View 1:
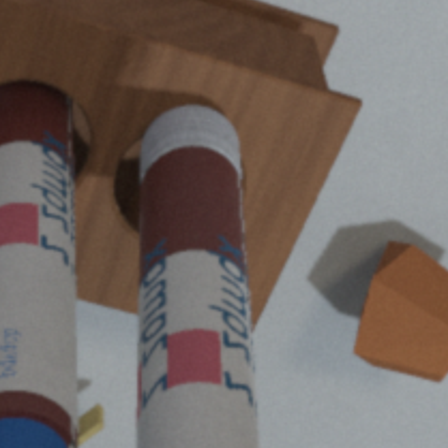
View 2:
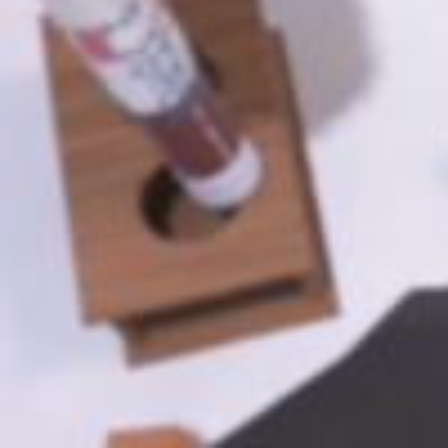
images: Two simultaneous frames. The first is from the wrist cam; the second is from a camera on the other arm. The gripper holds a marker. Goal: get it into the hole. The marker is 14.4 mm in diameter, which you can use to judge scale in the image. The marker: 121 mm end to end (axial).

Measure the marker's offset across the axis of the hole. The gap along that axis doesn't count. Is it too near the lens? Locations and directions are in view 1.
Yes
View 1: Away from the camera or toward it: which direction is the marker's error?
Toward the camera.
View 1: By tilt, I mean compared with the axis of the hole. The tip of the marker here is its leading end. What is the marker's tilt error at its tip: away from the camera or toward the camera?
The tip is off by 1.5° toward the camera.
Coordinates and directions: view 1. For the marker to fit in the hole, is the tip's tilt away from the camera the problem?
No
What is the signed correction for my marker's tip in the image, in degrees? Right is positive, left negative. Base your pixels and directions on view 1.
-3.0°
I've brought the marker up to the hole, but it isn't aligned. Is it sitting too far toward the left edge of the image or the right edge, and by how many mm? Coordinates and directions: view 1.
The right edge, 3 mm
